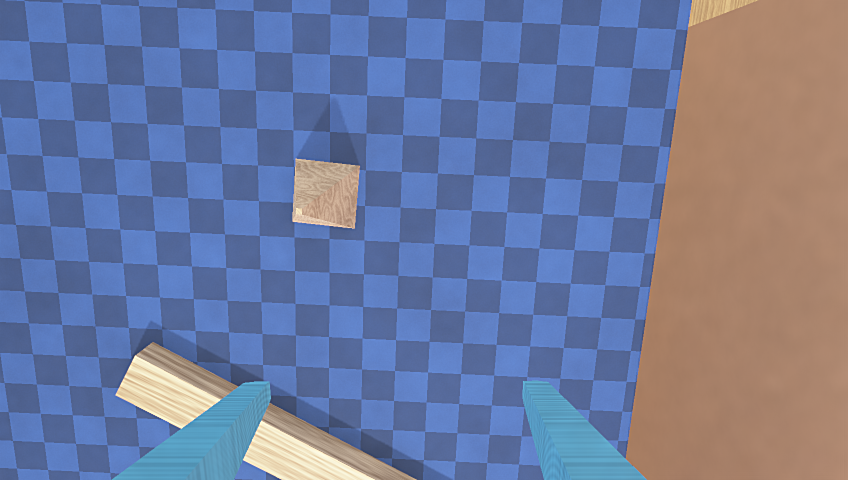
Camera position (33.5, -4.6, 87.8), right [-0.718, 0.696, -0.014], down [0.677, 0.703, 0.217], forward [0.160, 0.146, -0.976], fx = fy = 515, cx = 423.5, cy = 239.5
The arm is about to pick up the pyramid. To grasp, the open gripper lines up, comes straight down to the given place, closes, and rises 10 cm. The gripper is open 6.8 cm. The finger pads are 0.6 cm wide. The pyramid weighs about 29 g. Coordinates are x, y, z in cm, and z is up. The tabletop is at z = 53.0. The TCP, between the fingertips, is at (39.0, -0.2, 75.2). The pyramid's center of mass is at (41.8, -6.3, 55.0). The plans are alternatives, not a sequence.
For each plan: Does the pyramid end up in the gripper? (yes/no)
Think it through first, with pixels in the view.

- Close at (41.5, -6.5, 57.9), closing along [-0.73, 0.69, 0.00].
Open fingertips: (250, 199) and (366, 198)
Their height above the table: 4.9 cm
Way in: clear.
The fingers overlap it by 2.3 cm from their tips.
Width at the pads: 1.6 cm
Once gripped, the pads press on it about 15° from head-on.
Weight: about 29 g
Center of mass: (319, 198), 0.4 cm horizontally from the middle of where it's gripped
The pads can hold that.
Answer: yes

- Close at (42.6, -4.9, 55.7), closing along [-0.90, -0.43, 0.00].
Open fingertips: (307, 271) and (340, 173)
Their height above the table: 2.7 cm
Way in: clear.
The fingers overlap it by 3.3 cm from their tips.
Width at the pads: 2.8 cm
Once gripped, the pads press on it about 15° from head-on.
Weight: about 29 g
Center of mass: (319, 198), 0.9 cm horizontally from the middle of where it's gripped
The pads can hold that.
Answer: yes

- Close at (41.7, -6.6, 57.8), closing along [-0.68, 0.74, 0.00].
Open fingertips: (249, 195) and (364, 202)
Their height above the table: 4.8 cm
Way in: clear.
The fingers overlap it by 2.5 cm from their tips.
Width at the pads: 1.6 cm
Once gripped, the pads press on it about 15° from head-on.
Weight: about 29 g
Center of mass: (319, 198), 0.3 cm horizontally from the middle of where it's gripped
The pads can hold that.
Answer: yes
